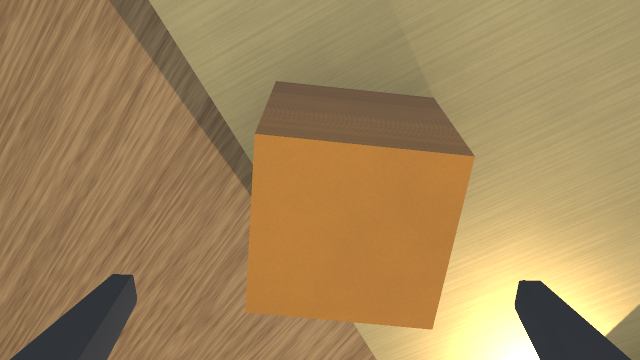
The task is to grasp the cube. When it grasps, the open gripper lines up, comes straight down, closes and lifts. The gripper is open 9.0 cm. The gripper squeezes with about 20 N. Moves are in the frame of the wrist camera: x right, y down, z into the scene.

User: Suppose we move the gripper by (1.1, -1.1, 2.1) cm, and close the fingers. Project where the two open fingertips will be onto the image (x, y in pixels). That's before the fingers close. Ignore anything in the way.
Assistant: (202, 231) and (527, 236)

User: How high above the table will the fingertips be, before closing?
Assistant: 6.1 cm

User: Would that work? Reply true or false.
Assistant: false

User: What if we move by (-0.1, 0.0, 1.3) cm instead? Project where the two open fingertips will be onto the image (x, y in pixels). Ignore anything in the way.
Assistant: (150, 277) and (495, 282)

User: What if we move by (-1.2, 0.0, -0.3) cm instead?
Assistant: (80, 289) and (469, 295)

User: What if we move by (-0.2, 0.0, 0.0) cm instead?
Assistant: (126, 287) and (507, 292)

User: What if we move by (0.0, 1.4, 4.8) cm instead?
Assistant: (187, 300) and (460, 304)

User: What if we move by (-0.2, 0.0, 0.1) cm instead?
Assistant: (128, 286) and (505, 291)

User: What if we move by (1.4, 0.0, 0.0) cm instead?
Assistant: (192, 287) and (574, 292)
